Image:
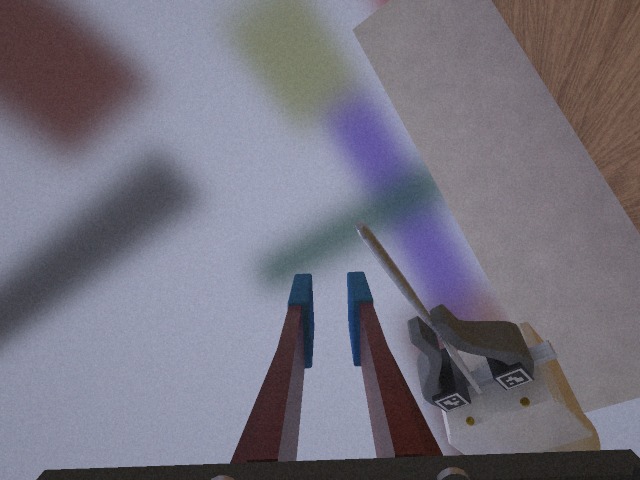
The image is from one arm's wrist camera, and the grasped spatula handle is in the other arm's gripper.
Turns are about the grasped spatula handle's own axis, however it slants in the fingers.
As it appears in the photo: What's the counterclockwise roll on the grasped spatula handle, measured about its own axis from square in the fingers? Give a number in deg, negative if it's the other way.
14
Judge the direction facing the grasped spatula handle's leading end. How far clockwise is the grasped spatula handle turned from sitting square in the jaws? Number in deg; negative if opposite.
-14
